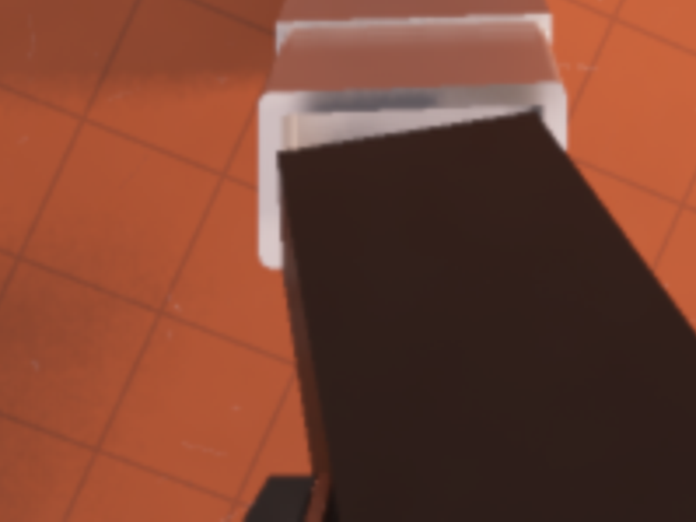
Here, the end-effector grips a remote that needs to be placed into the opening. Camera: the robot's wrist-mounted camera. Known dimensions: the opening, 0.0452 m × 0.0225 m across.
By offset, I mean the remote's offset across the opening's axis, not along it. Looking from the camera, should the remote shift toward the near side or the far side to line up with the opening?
Far side
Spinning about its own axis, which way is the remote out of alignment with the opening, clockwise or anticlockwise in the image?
It's out anticlockwise.
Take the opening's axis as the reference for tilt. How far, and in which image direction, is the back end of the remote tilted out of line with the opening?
11° to the right
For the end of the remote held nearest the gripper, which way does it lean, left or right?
right
